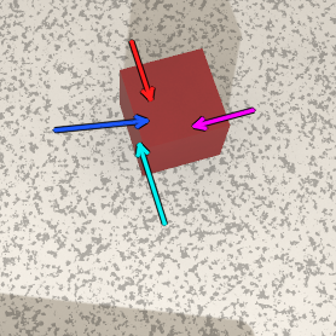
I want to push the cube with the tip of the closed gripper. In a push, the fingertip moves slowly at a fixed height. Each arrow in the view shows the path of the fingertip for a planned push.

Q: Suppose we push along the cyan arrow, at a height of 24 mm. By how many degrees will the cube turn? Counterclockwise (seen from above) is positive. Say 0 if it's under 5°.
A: -19
